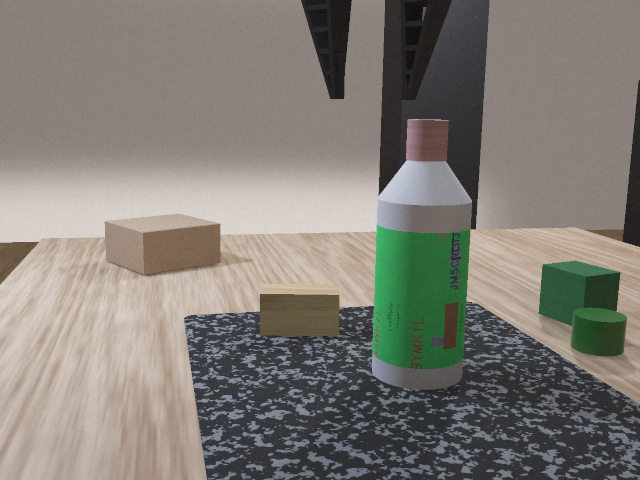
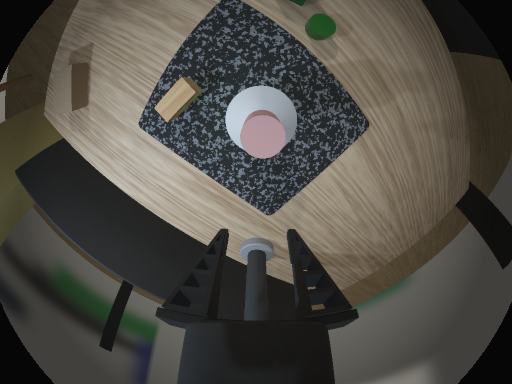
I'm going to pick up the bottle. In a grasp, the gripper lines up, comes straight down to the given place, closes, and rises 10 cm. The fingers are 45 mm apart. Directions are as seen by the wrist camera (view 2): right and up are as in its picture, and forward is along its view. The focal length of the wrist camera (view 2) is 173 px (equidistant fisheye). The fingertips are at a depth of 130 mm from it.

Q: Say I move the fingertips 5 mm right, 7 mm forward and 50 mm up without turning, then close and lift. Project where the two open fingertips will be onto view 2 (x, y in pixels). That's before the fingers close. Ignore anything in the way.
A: (235, 167) and (291, 168)

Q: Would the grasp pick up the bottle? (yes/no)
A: no

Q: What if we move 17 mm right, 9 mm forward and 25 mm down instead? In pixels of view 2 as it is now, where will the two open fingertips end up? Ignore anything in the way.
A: (251, 258) and (303, 256)

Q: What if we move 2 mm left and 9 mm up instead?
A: (225, 220) and (284, 221)
